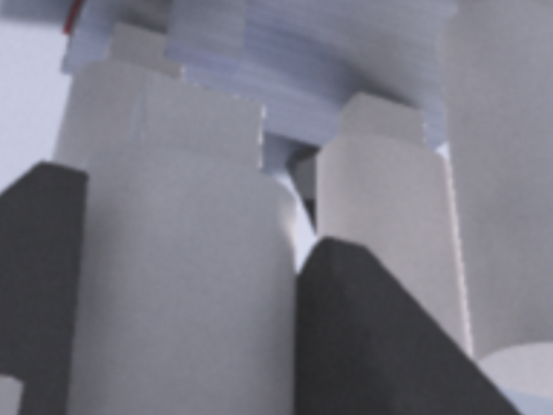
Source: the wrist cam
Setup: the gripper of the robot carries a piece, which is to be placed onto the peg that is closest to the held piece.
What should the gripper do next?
It's lined up and straight, so slide it straight on.

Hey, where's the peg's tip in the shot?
(202, 59)

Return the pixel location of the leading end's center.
(196, 104)

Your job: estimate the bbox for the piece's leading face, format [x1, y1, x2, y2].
[131, 69, 265, 136]

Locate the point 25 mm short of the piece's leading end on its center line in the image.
(164, 375)

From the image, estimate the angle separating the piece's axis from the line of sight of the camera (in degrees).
58°

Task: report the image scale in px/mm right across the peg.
9.6

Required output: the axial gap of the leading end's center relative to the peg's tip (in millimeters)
5 mm

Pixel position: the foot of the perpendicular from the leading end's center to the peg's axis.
(196, 104)
